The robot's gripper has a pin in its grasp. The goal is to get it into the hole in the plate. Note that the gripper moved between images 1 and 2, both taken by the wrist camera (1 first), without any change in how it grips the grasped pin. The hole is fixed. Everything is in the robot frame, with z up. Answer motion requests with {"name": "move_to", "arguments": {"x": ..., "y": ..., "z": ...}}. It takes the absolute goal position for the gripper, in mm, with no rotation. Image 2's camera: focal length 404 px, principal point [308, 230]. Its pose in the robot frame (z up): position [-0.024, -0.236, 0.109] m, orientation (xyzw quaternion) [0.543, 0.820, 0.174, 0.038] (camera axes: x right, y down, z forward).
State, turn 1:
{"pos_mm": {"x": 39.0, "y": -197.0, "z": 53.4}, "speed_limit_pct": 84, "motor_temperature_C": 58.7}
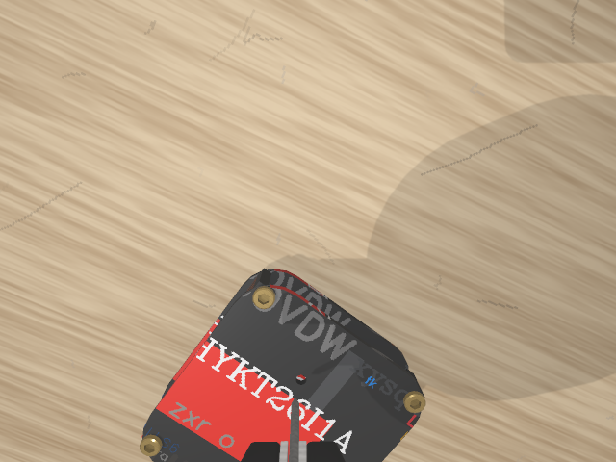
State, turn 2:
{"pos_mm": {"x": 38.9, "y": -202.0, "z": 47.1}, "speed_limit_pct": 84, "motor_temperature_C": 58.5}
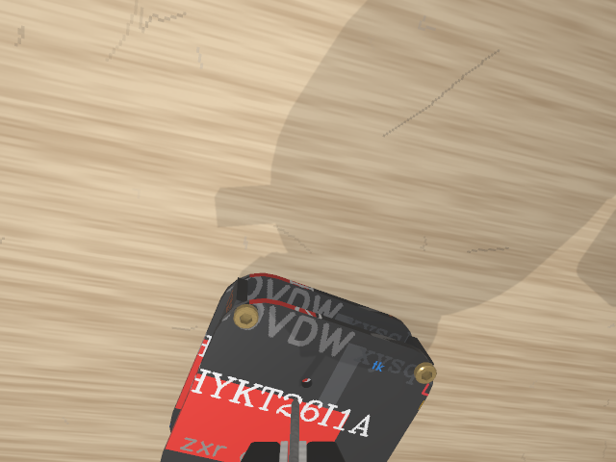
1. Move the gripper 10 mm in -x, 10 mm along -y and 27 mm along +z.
{"name": "move_to", "arguments": {"x": 28.9, "y": -212.0, "z": 74.1}}

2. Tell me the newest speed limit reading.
84%
